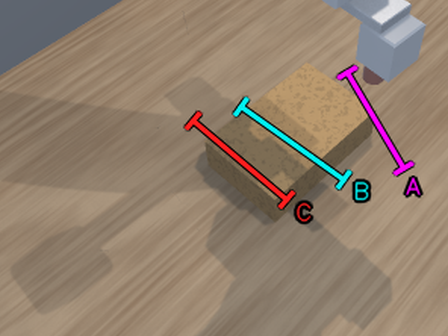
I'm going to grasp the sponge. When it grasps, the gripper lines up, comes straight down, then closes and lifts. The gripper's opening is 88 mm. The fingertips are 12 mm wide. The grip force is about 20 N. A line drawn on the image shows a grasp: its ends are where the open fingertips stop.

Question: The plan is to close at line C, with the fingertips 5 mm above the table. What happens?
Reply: A finger hits the sponge on the way in.
